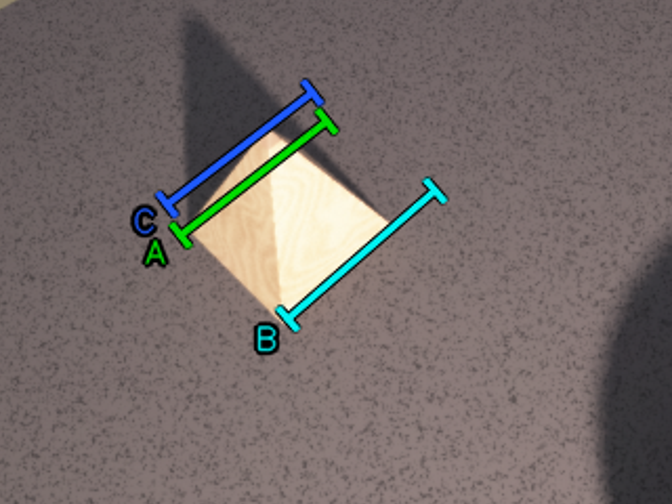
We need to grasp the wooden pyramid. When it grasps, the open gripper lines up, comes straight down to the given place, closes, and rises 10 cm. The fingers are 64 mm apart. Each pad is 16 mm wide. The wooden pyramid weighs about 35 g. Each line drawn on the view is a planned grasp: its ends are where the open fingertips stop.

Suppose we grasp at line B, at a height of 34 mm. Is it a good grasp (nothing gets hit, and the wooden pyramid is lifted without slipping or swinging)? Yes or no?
No
